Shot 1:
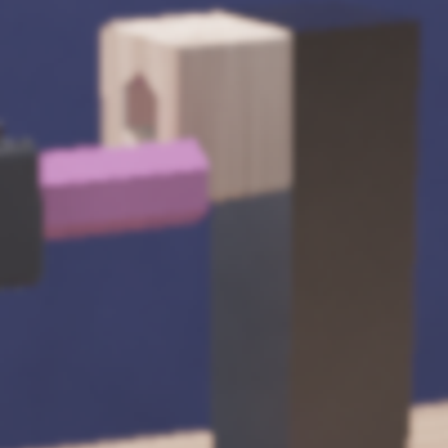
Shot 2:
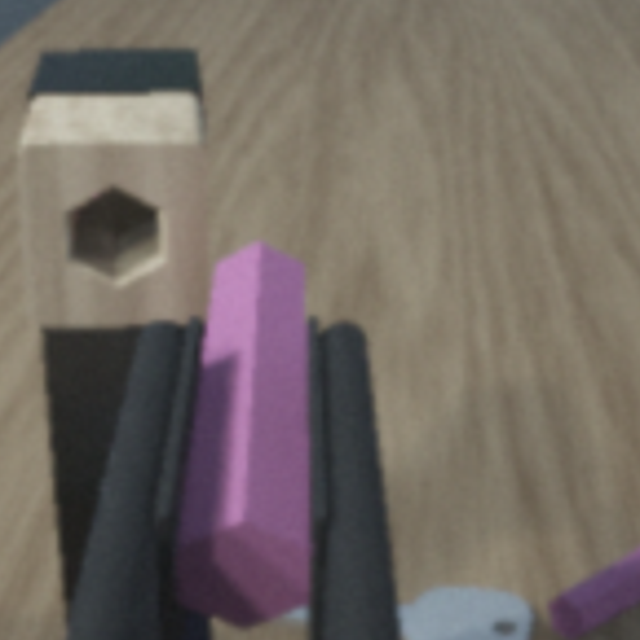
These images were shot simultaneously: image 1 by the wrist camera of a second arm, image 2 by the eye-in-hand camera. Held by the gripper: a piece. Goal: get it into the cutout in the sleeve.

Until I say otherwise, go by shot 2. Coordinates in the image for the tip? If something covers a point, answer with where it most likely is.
(260, 286)

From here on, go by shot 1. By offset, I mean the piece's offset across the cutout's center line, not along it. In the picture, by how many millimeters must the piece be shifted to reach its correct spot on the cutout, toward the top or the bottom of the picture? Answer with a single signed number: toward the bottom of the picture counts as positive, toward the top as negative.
-8.1 mm

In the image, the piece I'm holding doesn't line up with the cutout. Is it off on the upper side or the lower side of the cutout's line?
lower

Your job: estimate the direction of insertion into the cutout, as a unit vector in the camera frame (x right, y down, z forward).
[0.86, -0.11, 0.50]

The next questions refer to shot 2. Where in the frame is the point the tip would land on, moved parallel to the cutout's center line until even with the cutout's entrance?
(259, 283)

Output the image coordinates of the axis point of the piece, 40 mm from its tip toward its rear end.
(245, 549)

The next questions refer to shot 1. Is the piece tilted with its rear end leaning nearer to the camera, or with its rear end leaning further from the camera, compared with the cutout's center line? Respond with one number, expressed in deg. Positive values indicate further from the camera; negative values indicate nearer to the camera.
6.4

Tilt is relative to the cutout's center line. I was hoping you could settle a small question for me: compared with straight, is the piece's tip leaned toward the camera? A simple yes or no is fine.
Yes

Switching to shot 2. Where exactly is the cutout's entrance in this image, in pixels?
(115, 237)

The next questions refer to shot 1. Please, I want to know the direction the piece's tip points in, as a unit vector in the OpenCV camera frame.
[0.91, -0.10, 0.40]

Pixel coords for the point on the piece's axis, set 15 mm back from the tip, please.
(65, 194)

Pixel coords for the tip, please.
(194, 180)

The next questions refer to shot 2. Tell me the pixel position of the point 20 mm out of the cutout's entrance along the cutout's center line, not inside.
(109, 337)

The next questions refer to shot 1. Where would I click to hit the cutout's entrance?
(139, 114)

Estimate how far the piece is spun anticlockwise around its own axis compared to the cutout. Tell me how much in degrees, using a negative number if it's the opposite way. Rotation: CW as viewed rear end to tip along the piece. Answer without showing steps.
0.0

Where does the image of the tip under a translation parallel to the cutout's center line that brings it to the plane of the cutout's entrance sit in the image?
(198, 180)

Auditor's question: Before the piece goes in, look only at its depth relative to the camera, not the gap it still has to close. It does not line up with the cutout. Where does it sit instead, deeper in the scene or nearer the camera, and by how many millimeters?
Nearer the camera, 11.5 mm

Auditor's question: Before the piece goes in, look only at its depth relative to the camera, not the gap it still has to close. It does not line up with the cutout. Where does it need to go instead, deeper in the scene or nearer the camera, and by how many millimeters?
Deeper in the scene, 11.5 mm
